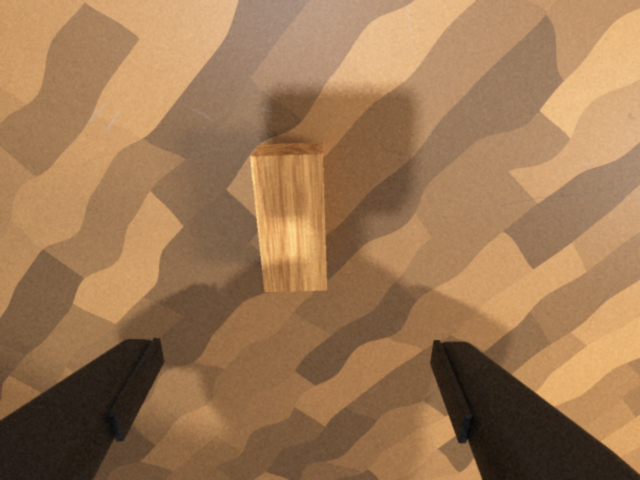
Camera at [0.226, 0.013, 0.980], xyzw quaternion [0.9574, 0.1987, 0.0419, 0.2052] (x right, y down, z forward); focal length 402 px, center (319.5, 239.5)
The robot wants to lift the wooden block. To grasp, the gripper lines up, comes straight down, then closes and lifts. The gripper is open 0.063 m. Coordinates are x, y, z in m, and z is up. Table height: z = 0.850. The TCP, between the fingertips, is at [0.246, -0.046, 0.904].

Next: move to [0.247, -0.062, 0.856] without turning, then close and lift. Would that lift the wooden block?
No.

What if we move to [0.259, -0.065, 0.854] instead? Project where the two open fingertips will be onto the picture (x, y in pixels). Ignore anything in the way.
[231, 310] and [401, 311]
